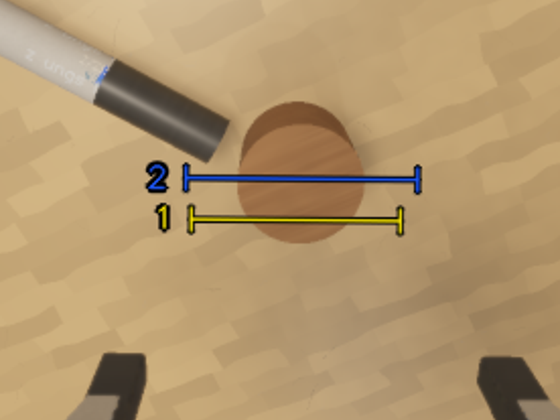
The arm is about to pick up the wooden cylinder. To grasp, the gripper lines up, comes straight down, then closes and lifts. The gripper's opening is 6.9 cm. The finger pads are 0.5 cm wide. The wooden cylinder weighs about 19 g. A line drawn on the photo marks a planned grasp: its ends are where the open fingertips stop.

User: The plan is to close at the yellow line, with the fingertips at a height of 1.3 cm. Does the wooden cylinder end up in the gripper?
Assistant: No.
